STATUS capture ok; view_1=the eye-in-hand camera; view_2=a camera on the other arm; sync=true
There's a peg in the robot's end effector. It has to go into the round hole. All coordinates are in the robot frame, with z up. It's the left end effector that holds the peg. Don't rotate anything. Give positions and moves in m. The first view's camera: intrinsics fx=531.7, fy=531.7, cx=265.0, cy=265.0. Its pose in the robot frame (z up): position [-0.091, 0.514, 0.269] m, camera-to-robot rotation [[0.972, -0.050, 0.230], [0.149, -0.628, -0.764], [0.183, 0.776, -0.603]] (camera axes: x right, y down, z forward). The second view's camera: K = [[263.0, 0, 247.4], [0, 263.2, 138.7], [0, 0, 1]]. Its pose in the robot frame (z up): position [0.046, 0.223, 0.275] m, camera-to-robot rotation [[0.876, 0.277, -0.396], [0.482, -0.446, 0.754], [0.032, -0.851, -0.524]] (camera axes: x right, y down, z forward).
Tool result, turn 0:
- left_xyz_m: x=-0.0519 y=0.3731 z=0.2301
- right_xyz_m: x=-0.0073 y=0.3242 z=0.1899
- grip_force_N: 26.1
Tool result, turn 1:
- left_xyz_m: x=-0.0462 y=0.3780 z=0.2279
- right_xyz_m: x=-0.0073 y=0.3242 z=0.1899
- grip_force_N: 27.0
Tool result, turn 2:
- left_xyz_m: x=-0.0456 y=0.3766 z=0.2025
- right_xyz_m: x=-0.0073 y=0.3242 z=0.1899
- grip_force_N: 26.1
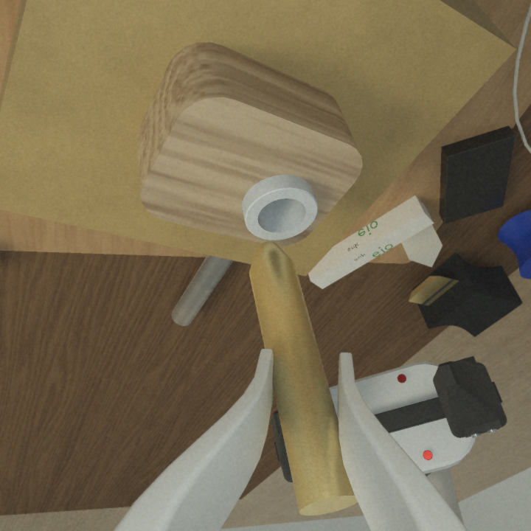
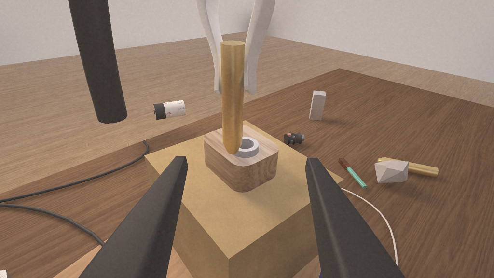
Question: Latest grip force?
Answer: 26.1 N

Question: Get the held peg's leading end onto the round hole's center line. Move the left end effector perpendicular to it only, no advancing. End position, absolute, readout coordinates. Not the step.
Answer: x=-0.0431 y=0.3929 z=0.2025
